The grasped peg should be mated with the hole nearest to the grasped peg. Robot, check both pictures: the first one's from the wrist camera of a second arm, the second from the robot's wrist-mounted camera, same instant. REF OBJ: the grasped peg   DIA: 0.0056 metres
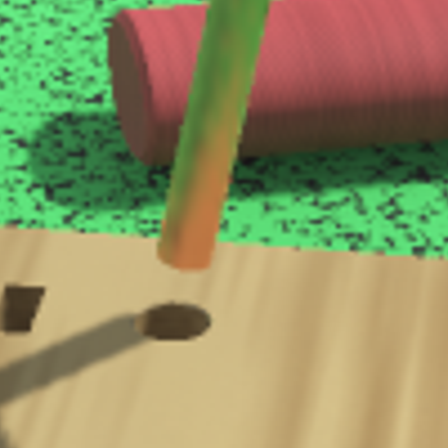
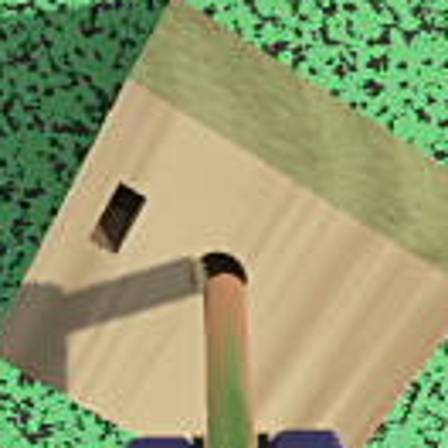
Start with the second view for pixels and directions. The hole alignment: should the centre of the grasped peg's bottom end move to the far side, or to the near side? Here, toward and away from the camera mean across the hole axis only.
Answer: far side
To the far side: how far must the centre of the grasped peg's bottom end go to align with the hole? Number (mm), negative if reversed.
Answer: +1.4
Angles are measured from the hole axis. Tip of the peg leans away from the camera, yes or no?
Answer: No
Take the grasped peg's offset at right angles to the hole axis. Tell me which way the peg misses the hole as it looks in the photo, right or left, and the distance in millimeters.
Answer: Right, 1.3 millimeters
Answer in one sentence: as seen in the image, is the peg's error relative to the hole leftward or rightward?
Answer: Its error is rightward.
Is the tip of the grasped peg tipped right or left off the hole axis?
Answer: left
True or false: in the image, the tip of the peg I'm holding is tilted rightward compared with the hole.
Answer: False
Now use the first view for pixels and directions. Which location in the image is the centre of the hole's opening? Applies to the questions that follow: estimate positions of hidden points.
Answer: (172, 321)
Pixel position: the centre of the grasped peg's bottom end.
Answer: (183, 255)
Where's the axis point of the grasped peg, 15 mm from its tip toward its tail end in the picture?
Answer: (212, 123)
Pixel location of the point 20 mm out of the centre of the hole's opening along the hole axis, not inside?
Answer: (172, 138)
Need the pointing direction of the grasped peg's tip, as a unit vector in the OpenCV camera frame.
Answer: [-0.17, 0.80, 0.58]
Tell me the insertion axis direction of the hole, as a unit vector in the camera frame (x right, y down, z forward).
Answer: [0.00, 0.85, 0.53]
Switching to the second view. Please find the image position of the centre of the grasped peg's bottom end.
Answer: (224, 292)
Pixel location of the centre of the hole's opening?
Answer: (218, 278)
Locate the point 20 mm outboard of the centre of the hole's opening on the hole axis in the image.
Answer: (199, 345)
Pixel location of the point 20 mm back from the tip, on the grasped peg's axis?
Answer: (228, 382)
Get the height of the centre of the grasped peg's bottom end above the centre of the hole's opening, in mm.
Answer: 6.5 mm
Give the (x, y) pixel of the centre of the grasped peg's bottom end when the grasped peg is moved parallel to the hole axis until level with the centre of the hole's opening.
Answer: (230, 272)
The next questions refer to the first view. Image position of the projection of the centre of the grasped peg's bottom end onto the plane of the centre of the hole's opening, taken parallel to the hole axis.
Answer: (183, 313)
